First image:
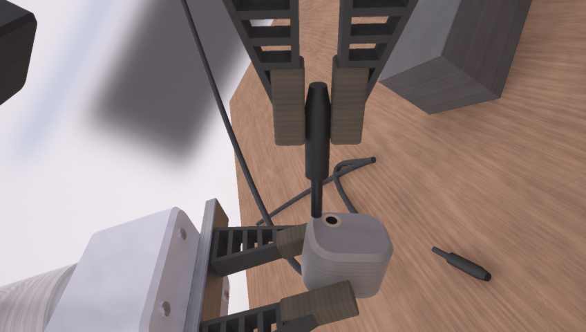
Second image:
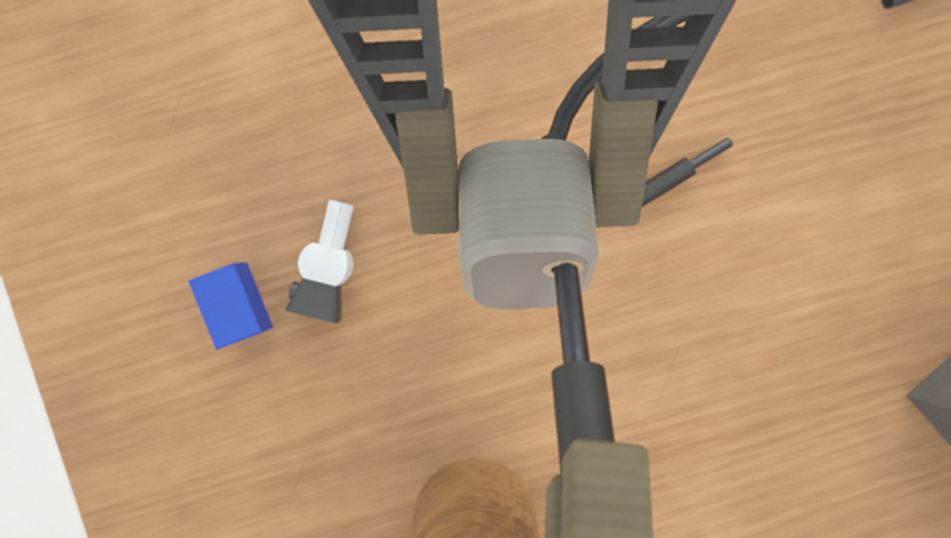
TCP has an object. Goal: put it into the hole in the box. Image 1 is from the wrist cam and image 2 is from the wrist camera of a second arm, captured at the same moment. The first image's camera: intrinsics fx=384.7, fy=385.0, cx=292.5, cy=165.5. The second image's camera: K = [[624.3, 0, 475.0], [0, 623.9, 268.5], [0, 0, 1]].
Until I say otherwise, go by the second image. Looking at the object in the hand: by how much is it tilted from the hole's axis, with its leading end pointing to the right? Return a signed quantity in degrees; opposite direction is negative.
-1

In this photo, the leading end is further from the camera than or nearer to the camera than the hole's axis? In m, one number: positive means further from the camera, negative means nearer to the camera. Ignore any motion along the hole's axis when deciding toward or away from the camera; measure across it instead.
-0.0059

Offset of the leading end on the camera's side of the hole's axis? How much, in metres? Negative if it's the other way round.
0.0059

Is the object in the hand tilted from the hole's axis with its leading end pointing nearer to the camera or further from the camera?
further

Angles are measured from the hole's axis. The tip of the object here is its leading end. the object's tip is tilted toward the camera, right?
no
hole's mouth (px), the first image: (331, 220)
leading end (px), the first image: (316, 215)
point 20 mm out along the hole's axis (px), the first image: (341, 175)
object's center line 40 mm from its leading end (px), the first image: (317, 113)
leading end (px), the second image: (565, 267)
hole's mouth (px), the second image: (563, 269)
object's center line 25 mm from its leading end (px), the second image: (583, 418)
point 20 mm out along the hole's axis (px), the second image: (573, 384)
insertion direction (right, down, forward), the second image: [-0.02, -0.91, 0.41]
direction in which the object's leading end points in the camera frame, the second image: [-0.02, -0.85, 0.53]
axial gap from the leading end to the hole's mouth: 0.0022 m
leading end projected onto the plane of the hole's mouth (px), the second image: (564, 254)
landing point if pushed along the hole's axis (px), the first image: (315, 220)
